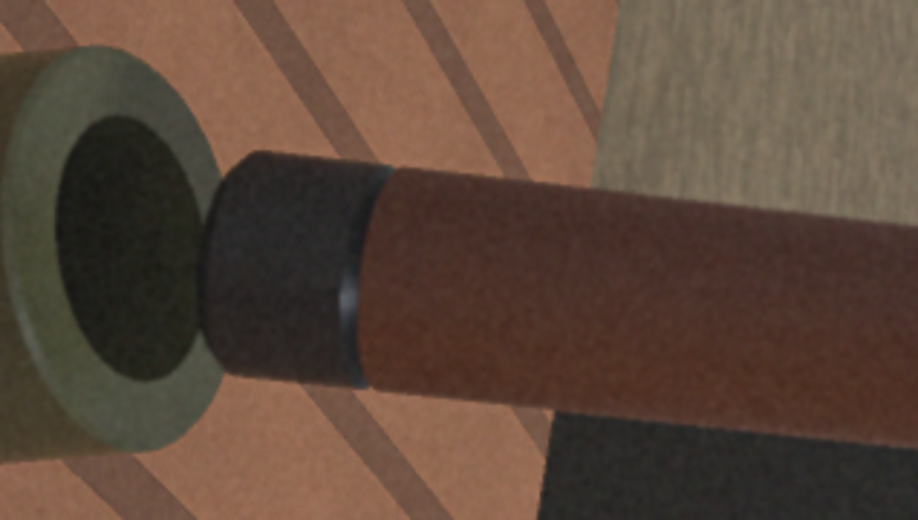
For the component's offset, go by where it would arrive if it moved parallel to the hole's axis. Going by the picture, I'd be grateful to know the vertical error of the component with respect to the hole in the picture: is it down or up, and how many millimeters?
Down, 1.3 mm
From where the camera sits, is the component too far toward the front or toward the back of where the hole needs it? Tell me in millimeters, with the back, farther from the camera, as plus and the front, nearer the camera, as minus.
+0.7 mm
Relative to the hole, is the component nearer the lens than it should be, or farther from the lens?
Farther
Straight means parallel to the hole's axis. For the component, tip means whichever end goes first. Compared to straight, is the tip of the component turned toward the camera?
Yes
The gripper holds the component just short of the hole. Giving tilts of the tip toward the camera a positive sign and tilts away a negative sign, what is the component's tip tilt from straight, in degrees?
+9°
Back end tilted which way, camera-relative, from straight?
Away from the camera.
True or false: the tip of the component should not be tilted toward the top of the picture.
True
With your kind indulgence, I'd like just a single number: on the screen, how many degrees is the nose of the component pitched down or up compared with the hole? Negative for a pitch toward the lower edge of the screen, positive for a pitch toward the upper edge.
+12°
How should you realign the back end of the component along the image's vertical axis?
Tilt it up
